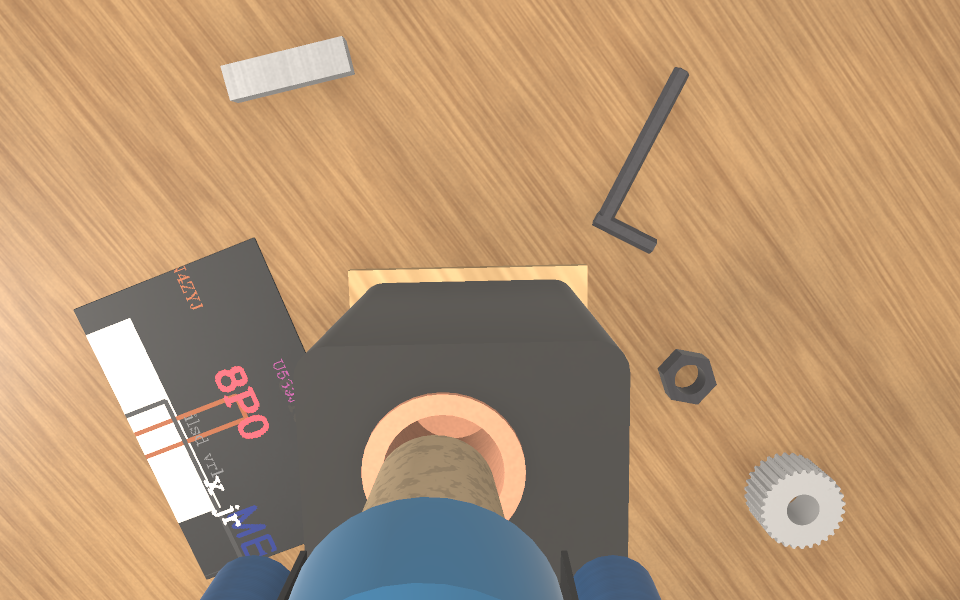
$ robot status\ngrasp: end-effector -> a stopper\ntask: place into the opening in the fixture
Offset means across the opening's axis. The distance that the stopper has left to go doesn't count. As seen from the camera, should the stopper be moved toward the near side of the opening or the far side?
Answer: far
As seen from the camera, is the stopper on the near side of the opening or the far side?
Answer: near
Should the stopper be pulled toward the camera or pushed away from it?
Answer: pushed
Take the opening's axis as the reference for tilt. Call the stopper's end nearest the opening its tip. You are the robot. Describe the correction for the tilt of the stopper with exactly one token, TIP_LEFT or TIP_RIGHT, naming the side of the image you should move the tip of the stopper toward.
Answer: TIP_RIGHT
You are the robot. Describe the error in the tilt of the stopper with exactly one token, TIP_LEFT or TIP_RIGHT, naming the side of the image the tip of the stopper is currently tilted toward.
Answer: TIP_LEFT
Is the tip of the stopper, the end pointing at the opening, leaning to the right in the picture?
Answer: No
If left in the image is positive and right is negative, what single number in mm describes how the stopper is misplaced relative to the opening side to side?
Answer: +0.9 mm
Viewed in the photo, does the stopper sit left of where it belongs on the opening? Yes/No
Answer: Yes
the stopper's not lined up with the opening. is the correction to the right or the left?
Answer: to the right
